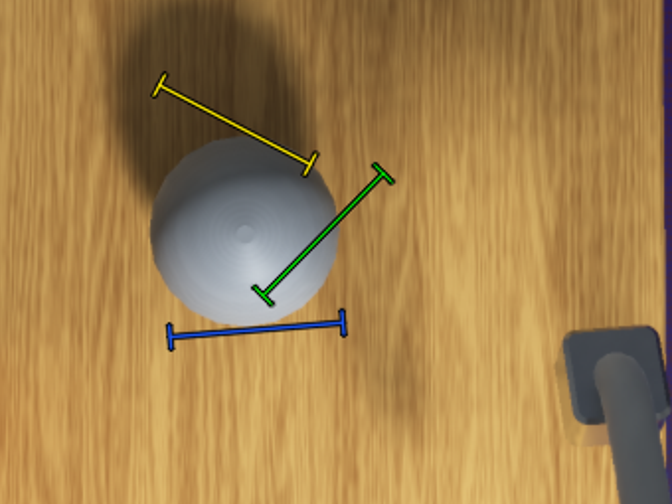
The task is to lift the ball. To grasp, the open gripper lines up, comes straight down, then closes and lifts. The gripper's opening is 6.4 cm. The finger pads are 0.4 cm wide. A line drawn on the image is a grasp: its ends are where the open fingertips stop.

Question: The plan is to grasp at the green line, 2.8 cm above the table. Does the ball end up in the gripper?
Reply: No.
